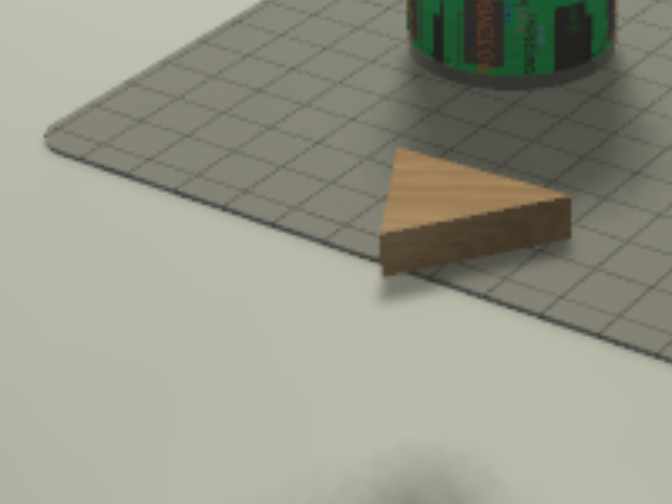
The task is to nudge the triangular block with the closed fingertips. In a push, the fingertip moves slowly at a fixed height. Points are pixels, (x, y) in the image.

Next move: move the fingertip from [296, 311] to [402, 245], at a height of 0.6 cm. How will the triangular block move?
It slides along with almost no turn.
